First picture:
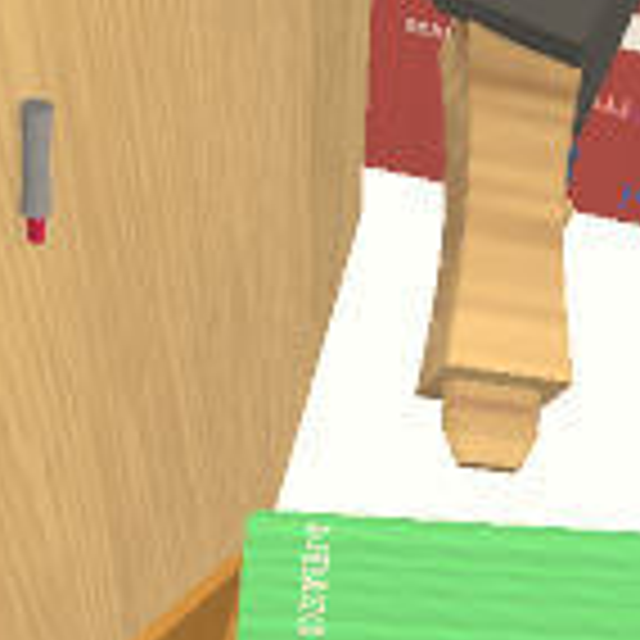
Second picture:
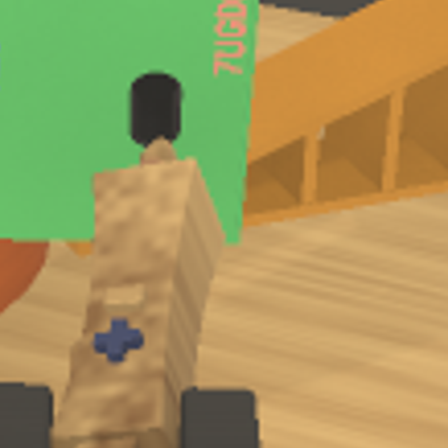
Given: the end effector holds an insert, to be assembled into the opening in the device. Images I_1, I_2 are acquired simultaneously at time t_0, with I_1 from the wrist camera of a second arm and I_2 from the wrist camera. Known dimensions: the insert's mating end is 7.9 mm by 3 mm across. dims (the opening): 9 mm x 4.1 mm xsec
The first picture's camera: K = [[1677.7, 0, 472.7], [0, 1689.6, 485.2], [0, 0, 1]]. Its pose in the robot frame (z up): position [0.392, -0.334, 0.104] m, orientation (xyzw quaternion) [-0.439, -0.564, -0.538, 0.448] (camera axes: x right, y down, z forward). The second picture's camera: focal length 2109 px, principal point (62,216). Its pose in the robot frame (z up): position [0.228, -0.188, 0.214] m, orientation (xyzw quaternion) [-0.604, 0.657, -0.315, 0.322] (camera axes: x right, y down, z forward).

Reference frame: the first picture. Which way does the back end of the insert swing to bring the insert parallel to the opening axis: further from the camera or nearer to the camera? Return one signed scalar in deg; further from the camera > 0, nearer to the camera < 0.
-6
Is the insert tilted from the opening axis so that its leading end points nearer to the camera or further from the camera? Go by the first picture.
Nearer
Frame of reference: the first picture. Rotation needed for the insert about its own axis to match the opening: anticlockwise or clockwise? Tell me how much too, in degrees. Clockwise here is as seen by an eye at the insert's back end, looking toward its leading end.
18° clockwise
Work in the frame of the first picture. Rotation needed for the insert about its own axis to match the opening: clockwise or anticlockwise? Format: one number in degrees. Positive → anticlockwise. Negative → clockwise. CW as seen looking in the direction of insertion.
-18
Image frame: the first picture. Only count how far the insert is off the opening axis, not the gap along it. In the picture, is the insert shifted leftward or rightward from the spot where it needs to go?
It's shifted leftward.
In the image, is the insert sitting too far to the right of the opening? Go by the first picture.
No
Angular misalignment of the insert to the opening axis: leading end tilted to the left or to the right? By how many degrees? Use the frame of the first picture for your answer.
0°
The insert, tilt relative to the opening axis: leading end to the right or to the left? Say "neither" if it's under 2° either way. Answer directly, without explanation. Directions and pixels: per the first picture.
neither
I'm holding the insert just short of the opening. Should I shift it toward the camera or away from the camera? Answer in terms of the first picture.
I should shift it away from the camera.
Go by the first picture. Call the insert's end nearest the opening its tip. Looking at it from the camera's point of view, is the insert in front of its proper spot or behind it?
front
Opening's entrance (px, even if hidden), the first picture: (499,535)
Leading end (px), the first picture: (487,467)
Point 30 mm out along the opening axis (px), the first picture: (522,165)
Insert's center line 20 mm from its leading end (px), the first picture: (502,227)
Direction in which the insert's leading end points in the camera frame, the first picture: [-0.06, 0.97, -0.23]
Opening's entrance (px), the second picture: (155,110)
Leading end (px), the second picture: (166,158)
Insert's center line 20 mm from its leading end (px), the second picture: (144,319)
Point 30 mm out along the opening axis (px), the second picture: (154,353)
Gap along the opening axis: 5.1 mm
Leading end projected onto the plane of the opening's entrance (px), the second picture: (166,120)
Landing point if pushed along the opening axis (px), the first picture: (483,533)
